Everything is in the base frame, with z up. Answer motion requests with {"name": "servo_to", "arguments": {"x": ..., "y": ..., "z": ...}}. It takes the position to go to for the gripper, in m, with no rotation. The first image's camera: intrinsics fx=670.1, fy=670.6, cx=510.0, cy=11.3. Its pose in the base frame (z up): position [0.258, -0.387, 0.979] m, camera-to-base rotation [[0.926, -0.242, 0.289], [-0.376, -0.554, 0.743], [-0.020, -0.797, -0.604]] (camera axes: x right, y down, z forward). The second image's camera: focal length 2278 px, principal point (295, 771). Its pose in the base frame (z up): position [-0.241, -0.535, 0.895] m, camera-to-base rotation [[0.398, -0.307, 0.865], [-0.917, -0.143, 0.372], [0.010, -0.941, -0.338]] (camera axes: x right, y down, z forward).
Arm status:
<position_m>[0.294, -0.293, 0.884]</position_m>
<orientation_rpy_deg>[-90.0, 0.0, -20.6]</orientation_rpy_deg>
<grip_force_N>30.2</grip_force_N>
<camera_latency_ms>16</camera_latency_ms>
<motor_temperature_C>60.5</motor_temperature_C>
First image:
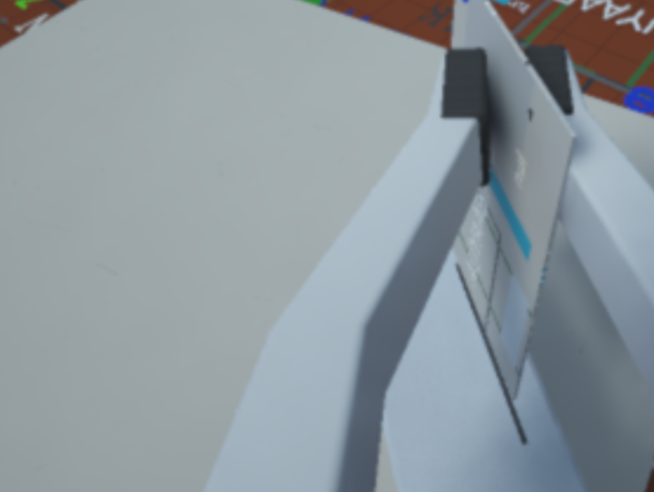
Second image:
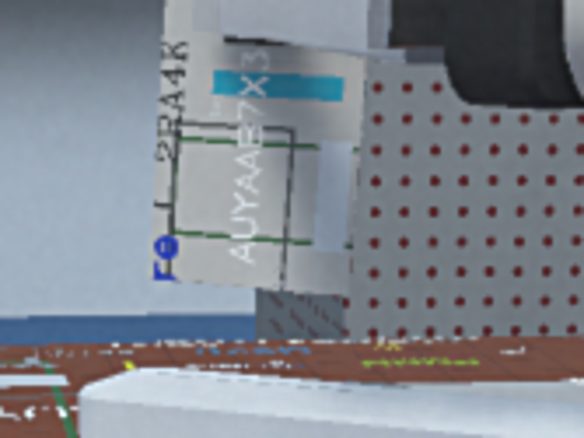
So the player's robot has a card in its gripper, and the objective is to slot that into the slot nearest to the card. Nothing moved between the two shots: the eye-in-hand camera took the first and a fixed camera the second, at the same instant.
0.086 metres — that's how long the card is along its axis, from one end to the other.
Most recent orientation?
[-90.0, 0.0, -20.6]

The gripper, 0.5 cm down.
{"name": "servo_to", "arguments": {"x": 0.294, "y": -0.293, "z": 0.879}}
